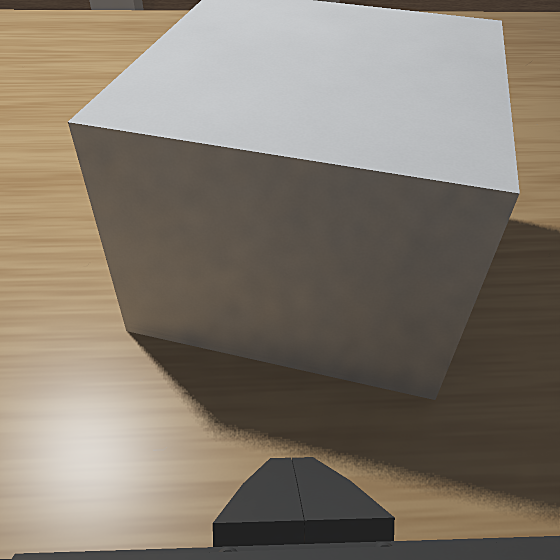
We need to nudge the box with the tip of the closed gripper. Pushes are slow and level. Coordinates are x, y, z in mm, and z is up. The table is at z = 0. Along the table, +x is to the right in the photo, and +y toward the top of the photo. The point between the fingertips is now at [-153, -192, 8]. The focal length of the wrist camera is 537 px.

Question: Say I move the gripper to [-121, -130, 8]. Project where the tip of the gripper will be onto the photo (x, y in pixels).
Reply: [369, 327]

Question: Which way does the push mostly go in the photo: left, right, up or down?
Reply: up

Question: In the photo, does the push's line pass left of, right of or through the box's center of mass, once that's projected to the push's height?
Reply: Right of it

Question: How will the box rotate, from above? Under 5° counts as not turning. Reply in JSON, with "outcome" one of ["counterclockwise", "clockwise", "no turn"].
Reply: {"outcome": "counterclockwise"}

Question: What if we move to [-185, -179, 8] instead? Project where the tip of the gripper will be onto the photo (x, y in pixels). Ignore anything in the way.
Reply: [195, 439]
